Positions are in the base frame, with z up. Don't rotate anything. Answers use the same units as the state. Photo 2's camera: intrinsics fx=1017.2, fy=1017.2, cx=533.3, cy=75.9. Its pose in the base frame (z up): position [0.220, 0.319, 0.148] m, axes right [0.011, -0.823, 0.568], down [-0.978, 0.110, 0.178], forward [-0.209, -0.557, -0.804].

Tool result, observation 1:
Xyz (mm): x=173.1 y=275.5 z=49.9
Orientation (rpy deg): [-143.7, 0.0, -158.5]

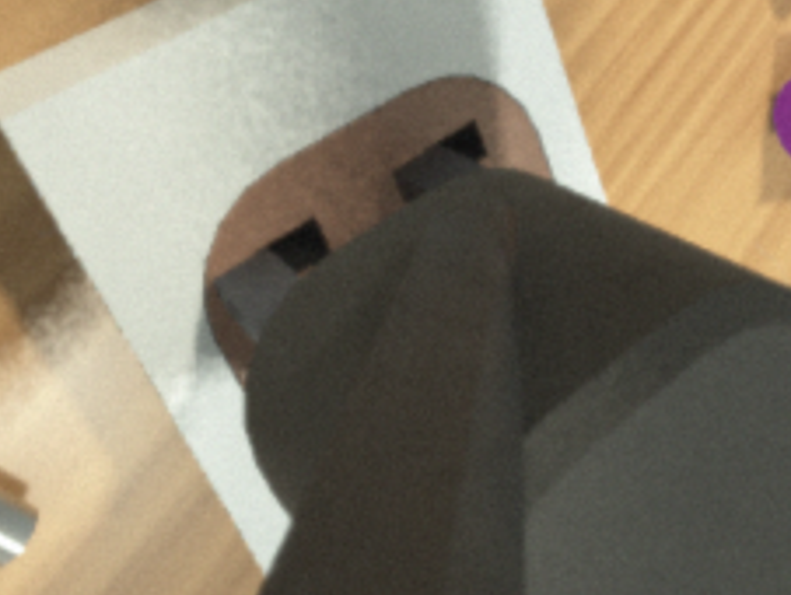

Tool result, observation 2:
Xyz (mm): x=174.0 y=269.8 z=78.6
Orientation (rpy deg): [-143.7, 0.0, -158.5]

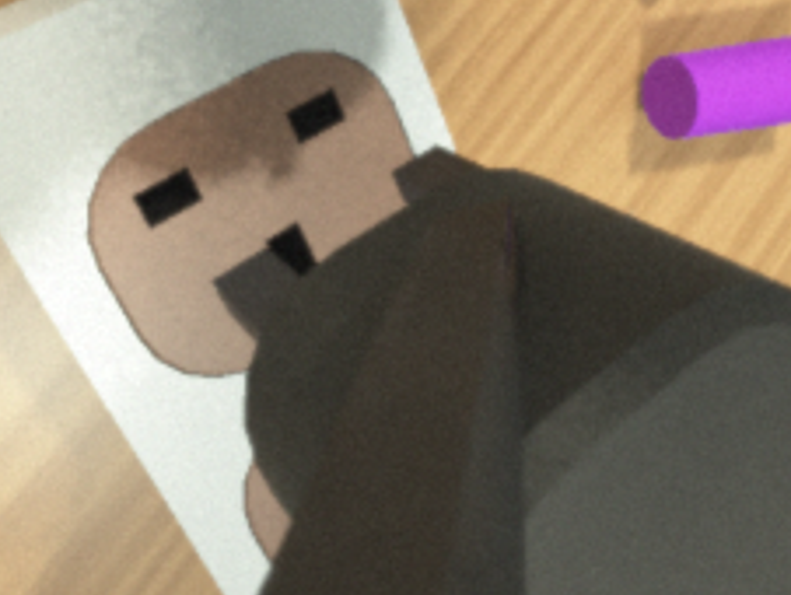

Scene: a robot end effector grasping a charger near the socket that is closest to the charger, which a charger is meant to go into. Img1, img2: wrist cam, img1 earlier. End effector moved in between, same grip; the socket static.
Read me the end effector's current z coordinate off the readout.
78.6 mm
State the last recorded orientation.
[-143.7, 0.0, -158.5]
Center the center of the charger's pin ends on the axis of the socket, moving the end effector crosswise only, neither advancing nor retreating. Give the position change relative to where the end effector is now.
x=-0.2 y=-0.5 z=0.0
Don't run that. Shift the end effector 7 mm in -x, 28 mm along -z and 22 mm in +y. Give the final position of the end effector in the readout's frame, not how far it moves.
x=167.0 y=291.8 z=50.6
